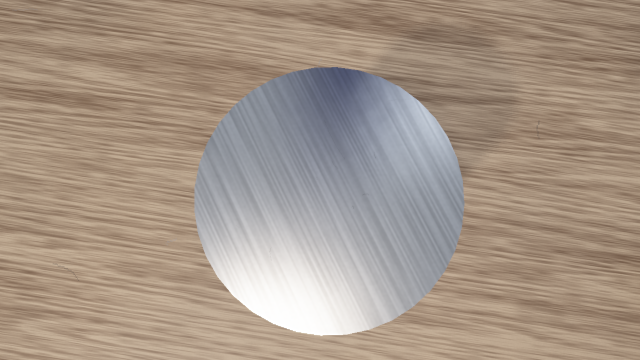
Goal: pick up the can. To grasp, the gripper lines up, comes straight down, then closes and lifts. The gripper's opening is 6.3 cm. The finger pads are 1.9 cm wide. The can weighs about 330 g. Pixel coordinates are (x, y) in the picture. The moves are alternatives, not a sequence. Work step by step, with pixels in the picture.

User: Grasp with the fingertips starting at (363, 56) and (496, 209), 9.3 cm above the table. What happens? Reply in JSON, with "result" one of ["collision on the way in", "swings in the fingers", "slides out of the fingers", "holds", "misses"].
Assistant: Way in: clear.
The fingers overlap it by 2.9 cm from their tips.
They meet a corner or a slope.
That's too steep for friction to hold.
Answer: {"result": "slides out of the fingers"}

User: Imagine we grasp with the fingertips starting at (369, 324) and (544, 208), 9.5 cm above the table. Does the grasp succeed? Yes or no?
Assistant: Way in: a finger hits the can at (351, 333).
Answer: No
